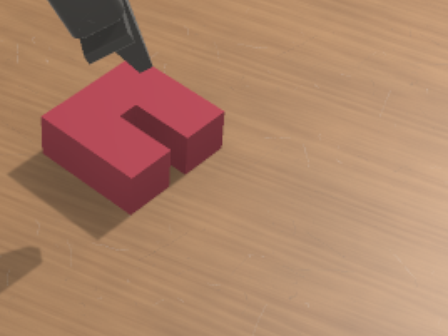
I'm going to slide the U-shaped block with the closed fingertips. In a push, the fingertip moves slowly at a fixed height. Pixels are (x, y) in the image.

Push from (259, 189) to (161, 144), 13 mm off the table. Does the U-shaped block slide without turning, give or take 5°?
Yes.
